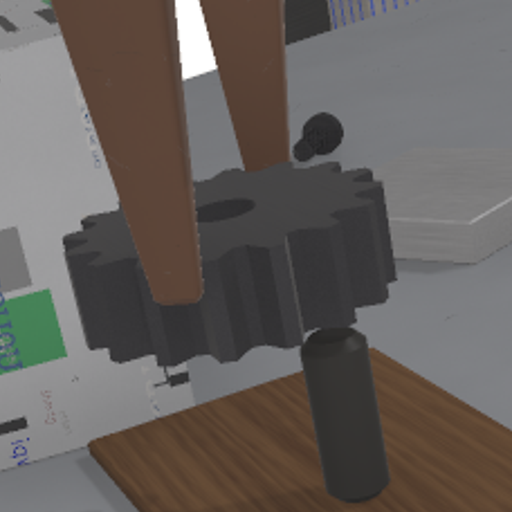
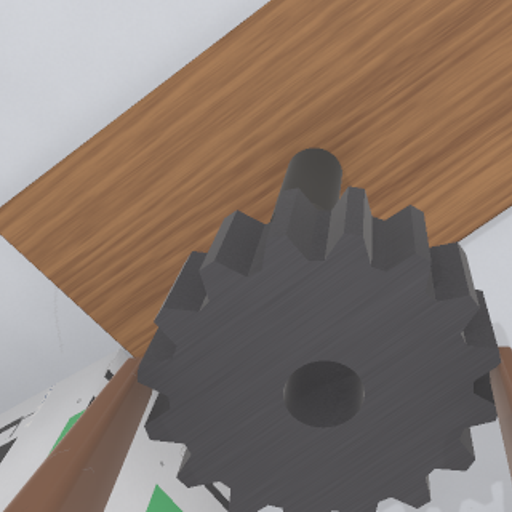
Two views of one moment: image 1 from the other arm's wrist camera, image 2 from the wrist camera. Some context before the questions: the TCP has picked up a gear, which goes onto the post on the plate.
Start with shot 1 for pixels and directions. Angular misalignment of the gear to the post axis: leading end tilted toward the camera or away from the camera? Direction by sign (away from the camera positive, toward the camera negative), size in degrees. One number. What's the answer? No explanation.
0
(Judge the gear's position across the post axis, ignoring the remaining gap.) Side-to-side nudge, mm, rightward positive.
16.2 mm
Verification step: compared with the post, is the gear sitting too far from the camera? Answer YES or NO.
NO
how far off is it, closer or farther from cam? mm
closer, 1.3 mm
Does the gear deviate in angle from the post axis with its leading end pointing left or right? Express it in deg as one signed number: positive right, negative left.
0
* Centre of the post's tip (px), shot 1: (331, 334)
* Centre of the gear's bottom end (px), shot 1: (239, 303)
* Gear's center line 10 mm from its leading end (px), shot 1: (229, 253)
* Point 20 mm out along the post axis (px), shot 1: (313, 235)
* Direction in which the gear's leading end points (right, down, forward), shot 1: [0.19, 0.88, 0.44]
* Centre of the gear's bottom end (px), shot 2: (330, 329)
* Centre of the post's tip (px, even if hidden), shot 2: (301, 235)
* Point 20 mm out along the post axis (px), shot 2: (288, 290)
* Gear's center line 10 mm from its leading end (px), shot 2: (327, 362)
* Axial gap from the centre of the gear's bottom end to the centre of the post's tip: 10.2 mm
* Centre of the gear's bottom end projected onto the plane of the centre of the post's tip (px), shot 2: (334, 300)
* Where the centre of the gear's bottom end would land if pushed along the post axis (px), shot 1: (249, 353)
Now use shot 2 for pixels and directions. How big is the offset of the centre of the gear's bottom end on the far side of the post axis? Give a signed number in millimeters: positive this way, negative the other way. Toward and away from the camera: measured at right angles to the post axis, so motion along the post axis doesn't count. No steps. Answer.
13.8
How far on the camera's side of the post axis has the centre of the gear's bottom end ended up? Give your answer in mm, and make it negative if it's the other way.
-13.8
